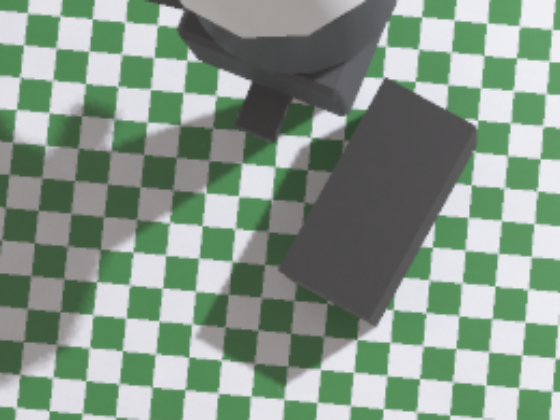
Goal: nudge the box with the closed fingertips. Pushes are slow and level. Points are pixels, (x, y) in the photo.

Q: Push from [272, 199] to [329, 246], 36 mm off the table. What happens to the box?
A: It slides, and turns counterclockwise by about 20° (seen from above).
